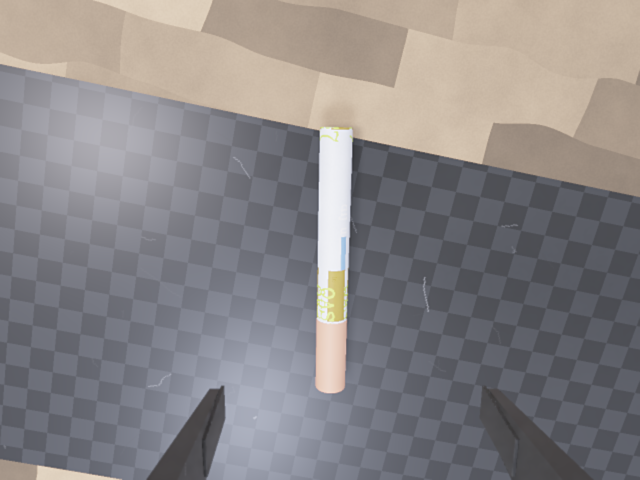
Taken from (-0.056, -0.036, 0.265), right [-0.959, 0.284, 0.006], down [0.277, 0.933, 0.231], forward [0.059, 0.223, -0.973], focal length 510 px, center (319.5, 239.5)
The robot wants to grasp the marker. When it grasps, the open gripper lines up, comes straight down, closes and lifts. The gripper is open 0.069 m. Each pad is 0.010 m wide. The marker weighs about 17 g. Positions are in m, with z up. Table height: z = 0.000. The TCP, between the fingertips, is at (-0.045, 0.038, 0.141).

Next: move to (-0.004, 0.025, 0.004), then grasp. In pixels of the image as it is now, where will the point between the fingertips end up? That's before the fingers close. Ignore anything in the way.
(255, 262)

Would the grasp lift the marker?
No

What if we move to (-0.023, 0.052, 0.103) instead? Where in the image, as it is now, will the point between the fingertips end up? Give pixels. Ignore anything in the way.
(297, 394)

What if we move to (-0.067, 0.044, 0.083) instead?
(404, 317)
